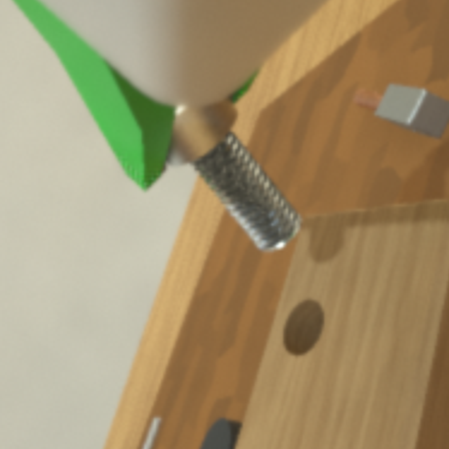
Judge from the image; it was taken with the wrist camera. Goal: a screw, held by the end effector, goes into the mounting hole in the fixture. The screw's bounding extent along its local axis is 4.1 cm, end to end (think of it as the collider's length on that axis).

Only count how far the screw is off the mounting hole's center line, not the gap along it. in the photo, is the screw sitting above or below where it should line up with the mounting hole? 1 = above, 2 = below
1
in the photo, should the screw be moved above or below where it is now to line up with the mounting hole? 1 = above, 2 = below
2
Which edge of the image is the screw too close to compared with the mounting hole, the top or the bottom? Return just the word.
top
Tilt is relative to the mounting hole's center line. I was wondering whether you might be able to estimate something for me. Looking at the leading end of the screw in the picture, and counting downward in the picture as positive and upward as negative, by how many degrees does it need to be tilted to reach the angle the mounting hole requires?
-19°
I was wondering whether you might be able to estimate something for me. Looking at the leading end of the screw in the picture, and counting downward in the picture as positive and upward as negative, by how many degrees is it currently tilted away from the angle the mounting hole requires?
+19°
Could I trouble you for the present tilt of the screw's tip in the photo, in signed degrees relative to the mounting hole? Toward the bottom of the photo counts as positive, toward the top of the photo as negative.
+19°
